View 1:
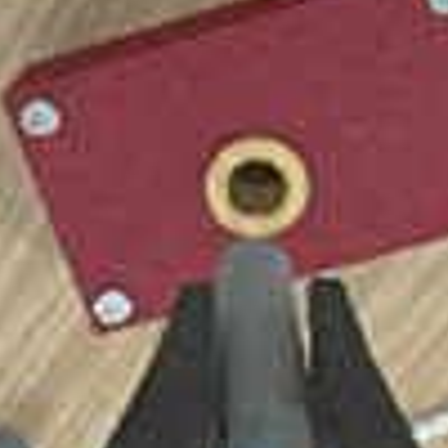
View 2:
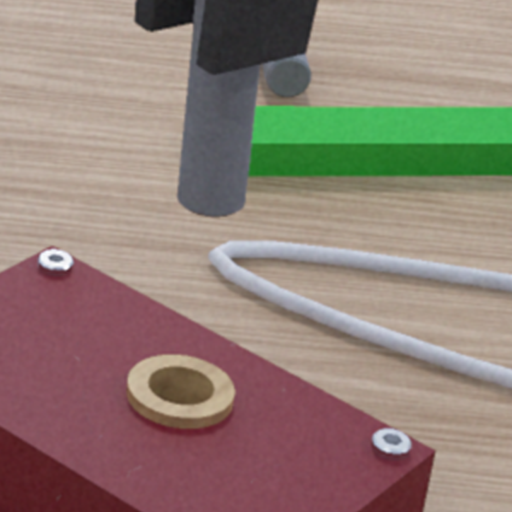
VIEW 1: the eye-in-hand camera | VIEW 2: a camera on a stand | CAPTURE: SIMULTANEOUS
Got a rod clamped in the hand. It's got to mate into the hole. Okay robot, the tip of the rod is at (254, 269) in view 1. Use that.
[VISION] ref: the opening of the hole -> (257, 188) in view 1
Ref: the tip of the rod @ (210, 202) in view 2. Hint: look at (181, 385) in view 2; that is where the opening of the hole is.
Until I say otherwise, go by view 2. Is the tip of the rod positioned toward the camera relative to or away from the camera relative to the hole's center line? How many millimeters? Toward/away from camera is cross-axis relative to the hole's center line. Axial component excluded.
0 mm
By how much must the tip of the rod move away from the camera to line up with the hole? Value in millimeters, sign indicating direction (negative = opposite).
0
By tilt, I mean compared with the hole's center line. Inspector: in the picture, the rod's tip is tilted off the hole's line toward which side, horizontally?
Right
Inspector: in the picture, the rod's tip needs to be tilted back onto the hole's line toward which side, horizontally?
Left
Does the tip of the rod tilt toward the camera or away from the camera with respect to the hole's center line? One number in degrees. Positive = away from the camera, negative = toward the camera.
-2
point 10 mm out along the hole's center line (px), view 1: (256, 207)
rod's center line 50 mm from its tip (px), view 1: (269, 441)
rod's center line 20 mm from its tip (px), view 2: (222, 91)
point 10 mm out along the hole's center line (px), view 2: (188, 335)
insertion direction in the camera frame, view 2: [-0.10, 0.90, 0.43]
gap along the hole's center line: 36 mm
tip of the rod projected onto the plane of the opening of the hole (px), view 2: (184, 384)
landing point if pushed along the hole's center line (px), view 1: (256, 192)
